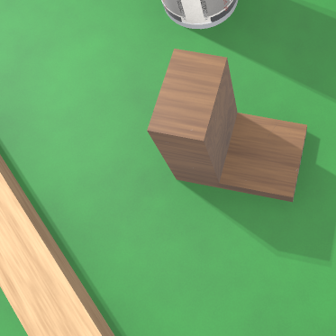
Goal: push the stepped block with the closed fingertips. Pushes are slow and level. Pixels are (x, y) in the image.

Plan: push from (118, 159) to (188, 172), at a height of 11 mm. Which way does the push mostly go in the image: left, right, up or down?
right

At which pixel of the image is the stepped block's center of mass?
(211, 129)

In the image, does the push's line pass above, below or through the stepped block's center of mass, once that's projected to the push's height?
Below it

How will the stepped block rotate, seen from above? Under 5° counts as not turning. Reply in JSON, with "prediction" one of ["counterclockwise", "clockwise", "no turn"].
{"prediction": "counterclockwise"}
